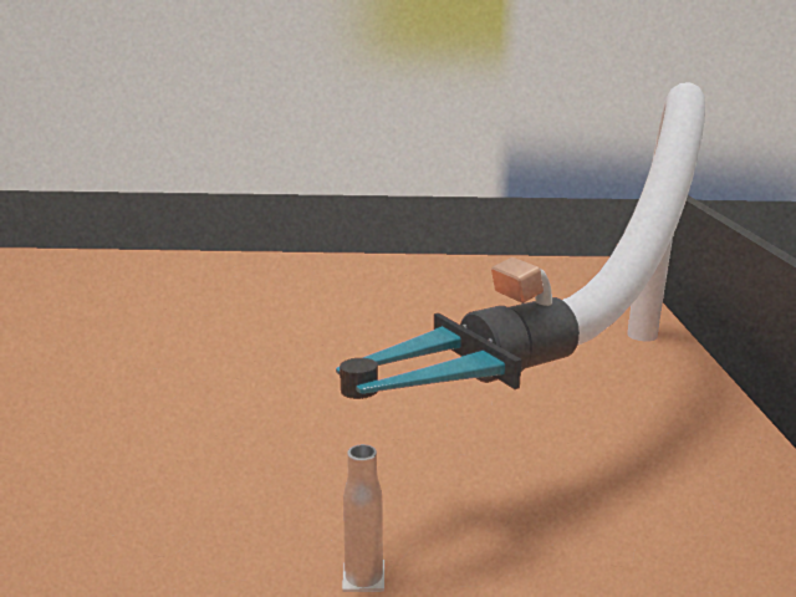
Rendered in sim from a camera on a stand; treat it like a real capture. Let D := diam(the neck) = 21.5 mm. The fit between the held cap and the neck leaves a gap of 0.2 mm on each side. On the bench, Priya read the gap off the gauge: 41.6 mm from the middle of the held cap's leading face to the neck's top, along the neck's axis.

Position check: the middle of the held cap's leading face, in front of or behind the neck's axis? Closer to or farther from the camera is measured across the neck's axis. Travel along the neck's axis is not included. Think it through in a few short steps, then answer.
Leading end at (359, 390), neck at (362, 451)
Gap along the axis ≈ 41.6 mm
Pushed straight on, it lands at (360, 440)
Its miss has a component of 11.5 px away from the viewer
Scale that way ≈ 0.72 px/mm
Offset = 11.5 / 0.72 = 16.0 mm
=> behind
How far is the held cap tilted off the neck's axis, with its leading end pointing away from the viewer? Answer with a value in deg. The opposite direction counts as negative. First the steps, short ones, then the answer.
Leading end at (359, 390)
20 mm back along its center line: (358, 365)
If it were straight, that would be at (359, 366)
The difference has a component of 0.4 px away from the viewer
At about 0.6 px/mm, that's 0.4 / 0.6 = 0.7 mm
Its top leans asin(0.7 / 20) = 2° that way, so its leading end points toward the viewer
=> -2
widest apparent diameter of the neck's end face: 28 px
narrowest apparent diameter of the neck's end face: 15 px
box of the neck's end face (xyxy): [348, 444, 376, 459]
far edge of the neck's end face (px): (362, 444)
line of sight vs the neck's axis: 58°
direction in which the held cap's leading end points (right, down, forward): [0.02, 0.95, 0.31]
